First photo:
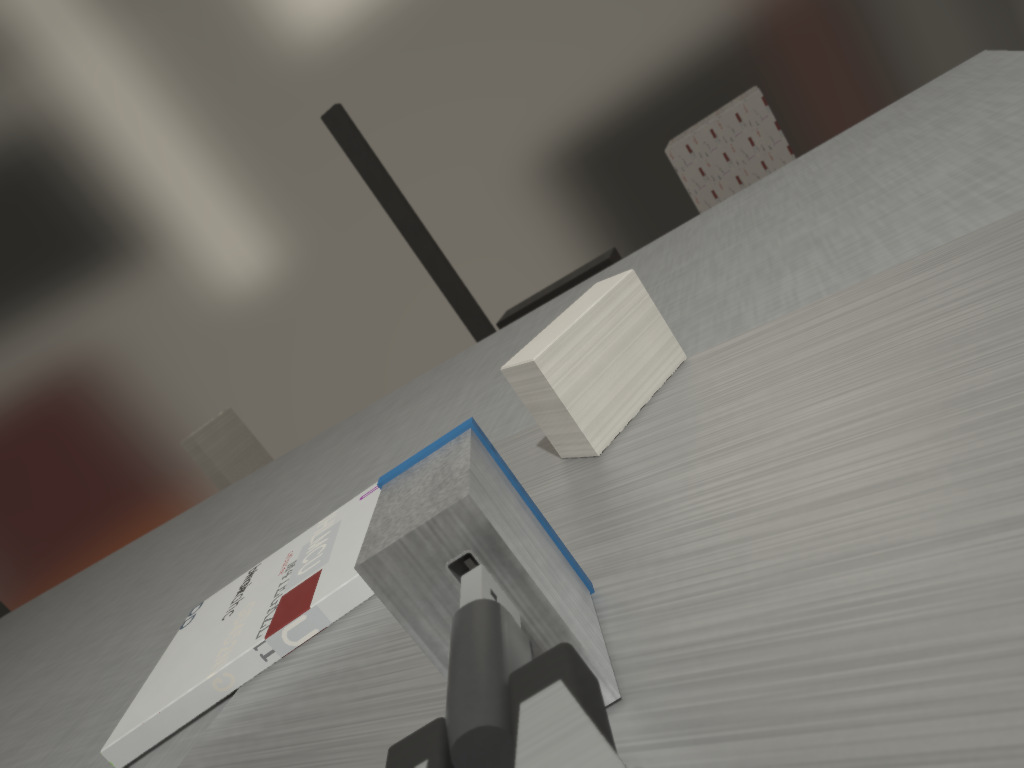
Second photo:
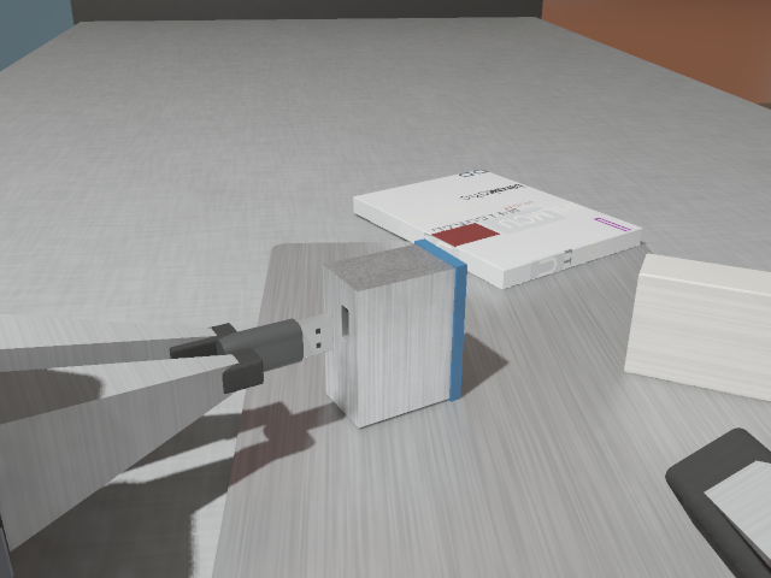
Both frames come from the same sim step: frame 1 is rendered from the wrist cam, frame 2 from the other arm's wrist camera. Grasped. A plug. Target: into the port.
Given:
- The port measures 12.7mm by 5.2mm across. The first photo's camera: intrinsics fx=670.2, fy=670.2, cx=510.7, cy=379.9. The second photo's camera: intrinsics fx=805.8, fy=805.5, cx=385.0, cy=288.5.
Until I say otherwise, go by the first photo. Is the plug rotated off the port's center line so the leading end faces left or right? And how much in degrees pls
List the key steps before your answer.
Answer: Leading end at (490, 594)
30 mm back along its center line: (494, 720)
If it were straight, that would be at (494, 720)
The difference has a component of 0.0 px right
At about 7.59 px/mm, that's 0.0 / 7.59 = 0.0 mm
Its tail end leans asin(0.0 / 30) = 0° that way
Answer: 0°
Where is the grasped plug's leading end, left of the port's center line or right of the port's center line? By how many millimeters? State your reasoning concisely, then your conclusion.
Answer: Leading end at (490, 594), port at (477, 583)
Gap along the axis ≈ 7.0 mm
Pushed straight in, it lands at (489, 573)
Its miss has a component of 12.6 px right
Scale that way ≈ 5.39 px/mm
Offset = 12.6 / 5.39 = 2.3 mm
Answer: 2.3 mm right
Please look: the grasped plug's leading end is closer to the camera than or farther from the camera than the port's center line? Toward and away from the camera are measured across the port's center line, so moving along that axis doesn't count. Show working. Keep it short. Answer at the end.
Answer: The first photo: leading end at (490, 594), port at (477, 583)
The second photo: leading end at (330, 331), port at (345, 323)
Let g be the gap along the axis, d the offset away from the first photo's camera, and s the offset to the right in the first photo
s ≈ 2.3 mm
In the first photo it looks 1.9 mm out along the axis: 0.51 g + 0.86 d - 0.01 s = 1.9
In the second photo it looks 5.3 mm out along the axis: 0.92 g + 0.36 d - 0.18 s = 5.3
Solving: g = 6.9 mm, d = -1.9 mm
Answer: closer
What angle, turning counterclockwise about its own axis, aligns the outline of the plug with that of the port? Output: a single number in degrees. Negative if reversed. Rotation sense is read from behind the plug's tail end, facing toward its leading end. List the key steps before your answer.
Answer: Across its leading end, its midline runs from (480, 601) to (501, 588)
Matched to the port, that would run from (480, 601) to (501, 588)
So it's rolled about 0°
Answer: 0
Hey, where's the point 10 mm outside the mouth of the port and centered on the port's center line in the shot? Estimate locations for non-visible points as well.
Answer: (477, 615)
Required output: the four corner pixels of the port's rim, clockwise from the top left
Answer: (446, 565), (469, 551), (507, 601), (485, 615)
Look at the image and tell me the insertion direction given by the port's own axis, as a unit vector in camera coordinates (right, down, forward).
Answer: [-0.05, -0.24, 0.97]
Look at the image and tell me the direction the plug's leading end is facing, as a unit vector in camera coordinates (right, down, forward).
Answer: [-0.05, -0.24, 0.97]
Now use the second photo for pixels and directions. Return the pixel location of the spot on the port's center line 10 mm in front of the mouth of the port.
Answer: (318, 330)
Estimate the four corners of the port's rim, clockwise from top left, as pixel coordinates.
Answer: (341, 304), (348, 310), (349, 343), (342, 337)
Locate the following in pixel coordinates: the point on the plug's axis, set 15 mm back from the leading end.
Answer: (289, 342)
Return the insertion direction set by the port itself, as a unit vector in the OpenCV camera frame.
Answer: [0.87, -0.21, 0.46]
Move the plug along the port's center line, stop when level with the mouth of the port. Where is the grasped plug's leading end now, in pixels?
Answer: (349, 326)
